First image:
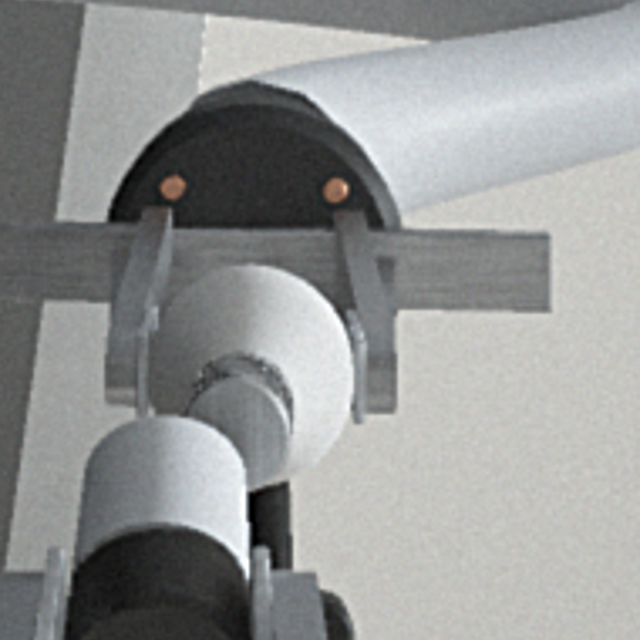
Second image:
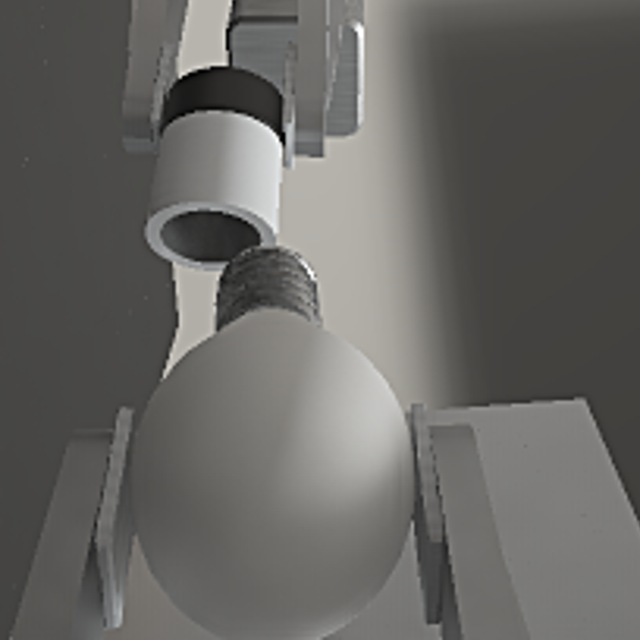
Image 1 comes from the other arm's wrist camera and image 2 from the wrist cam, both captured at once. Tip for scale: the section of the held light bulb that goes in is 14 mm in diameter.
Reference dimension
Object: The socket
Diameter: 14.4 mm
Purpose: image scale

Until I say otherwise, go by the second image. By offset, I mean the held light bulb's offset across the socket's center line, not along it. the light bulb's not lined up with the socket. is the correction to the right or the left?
to the left
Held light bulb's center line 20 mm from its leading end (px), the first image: (245, 392)
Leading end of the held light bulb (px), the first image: (235, 435)
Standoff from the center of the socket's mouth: 6.9 mm
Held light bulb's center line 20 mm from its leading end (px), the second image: (270, 392)
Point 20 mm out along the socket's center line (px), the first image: (169, 365)
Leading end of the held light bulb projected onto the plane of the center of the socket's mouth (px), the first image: (236, 479)
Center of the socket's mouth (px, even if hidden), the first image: (164, 481)

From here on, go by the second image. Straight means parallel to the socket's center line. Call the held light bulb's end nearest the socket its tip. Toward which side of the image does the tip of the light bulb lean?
Left

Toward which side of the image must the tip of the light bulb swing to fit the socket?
Right
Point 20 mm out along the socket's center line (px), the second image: (194, 380)
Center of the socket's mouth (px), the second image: (210, 237)
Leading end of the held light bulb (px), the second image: (266, 286)

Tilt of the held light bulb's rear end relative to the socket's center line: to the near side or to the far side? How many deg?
27 deg to the near side
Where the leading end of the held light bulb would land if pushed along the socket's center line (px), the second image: (269, 240)

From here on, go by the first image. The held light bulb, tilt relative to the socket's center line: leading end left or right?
Left

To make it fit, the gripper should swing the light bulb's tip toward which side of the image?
Right
